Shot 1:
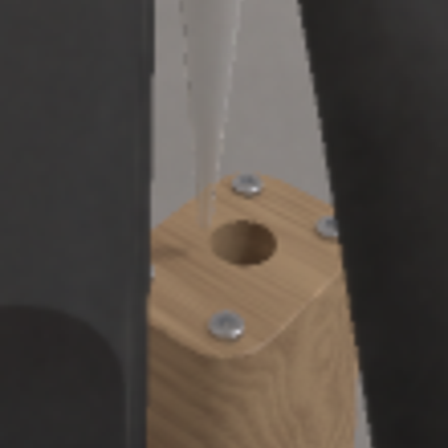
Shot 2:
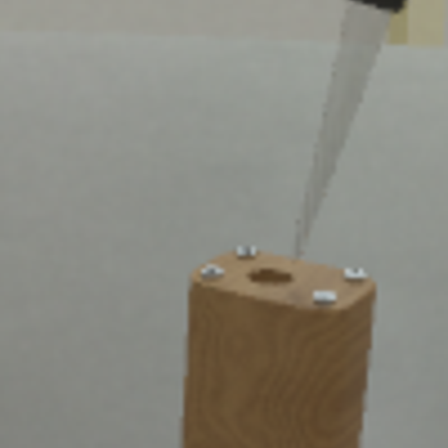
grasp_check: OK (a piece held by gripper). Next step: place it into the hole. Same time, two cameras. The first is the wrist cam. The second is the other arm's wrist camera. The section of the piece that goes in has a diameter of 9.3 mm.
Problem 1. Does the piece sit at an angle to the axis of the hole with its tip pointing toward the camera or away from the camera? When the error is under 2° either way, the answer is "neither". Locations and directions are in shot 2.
toward

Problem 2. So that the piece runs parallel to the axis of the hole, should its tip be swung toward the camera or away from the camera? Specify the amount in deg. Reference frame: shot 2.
5° away

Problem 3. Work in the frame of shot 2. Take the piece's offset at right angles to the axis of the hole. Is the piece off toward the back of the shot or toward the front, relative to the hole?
Toward the front

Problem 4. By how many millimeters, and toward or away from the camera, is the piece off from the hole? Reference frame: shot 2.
5 mm toward the camera.

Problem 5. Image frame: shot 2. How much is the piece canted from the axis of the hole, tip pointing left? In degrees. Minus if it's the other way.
13
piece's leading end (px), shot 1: (204, 224)
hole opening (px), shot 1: (243, 242)
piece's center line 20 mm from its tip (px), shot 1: (207, 127)
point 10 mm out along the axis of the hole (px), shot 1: (244, 184)
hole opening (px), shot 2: (270, 277)
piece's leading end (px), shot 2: (294, 260)
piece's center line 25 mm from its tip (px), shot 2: (329, 145)
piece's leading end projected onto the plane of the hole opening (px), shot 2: (292, 286)
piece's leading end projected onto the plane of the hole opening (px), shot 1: (204, 257)
